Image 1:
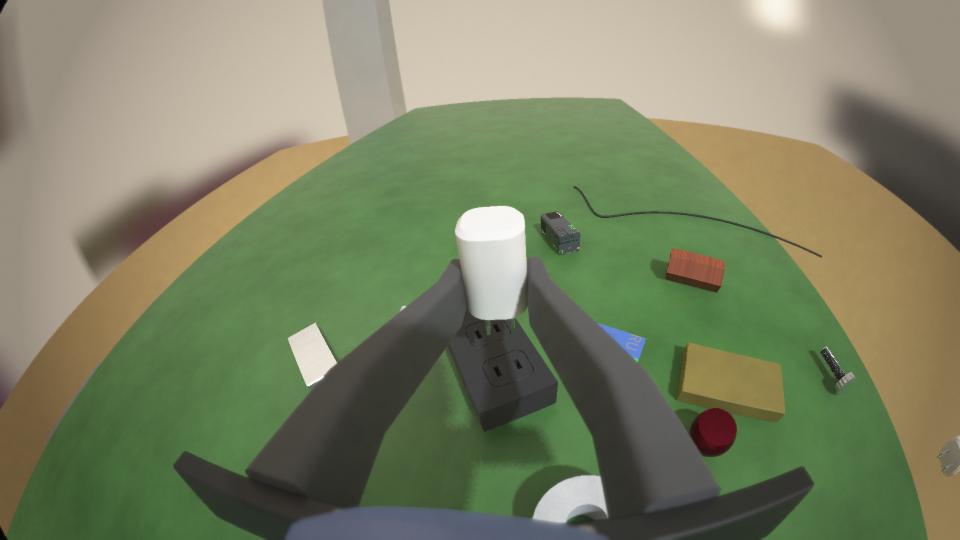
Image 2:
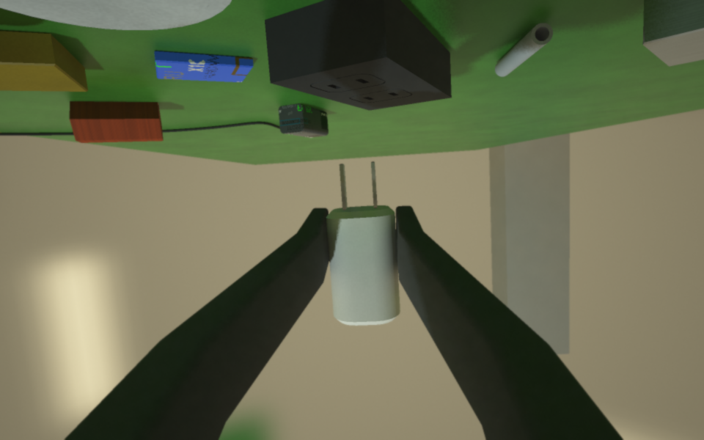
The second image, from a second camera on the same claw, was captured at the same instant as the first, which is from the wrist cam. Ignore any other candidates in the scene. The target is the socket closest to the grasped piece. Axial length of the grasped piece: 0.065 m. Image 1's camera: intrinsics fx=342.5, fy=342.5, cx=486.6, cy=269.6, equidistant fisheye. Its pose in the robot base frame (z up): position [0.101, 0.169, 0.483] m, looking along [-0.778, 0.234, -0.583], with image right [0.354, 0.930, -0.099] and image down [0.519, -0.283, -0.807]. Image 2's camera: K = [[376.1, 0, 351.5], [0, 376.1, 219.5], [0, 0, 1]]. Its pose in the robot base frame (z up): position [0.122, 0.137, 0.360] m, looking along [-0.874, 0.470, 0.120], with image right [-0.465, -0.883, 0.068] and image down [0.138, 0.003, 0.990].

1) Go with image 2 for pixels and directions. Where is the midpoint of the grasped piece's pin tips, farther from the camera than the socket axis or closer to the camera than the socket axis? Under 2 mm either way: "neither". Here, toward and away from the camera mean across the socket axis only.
neither
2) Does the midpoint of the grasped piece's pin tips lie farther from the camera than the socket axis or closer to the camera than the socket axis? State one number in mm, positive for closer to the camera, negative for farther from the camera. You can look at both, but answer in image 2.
-0.3
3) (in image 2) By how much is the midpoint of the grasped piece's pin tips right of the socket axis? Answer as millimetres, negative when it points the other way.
1.6
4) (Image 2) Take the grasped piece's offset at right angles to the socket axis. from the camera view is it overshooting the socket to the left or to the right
to the right
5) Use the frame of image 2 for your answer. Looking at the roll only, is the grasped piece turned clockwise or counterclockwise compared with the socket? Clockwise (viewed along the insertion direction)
clockwise
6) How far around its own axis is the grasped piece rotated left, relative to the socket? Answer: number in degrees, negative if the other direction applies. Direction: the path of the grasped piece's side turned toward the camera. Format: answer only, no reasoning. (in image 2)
-24
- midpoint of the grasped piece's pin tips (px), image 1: (501,330)
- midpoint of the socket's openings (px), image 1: (507,367)
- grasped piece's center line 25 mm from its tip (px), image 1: (497,293)
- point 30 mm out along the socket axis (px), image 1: (504,332)
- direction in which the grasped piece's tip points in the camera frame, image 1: [0.10, 0.81, 0.58]
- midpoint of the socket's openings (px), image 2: (348,83)
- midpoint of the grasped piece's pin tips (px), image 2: (357,162)
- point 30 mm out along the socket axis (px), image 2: (353,160)
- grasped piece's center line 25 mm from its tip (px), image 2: (361,223)
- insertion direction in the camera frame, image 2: [-0.07, -0.99, -0.12]
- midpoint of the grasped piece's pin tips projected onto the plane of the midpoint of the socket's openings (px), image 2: (352,83)
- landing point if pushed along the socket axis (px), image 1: (505,367)
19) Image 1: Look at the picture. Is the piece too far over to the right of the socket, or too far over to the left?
left
